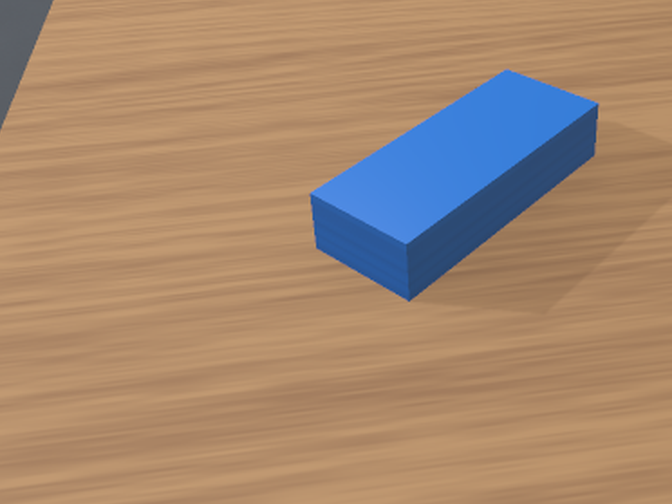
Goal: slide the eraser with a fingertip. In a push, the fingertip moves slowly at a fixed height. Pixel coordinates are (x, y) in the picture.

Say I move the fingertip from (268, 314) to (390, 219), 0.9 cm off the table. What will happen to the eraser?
It slides along with almost no turn.

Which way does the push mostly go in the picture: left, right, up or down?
right
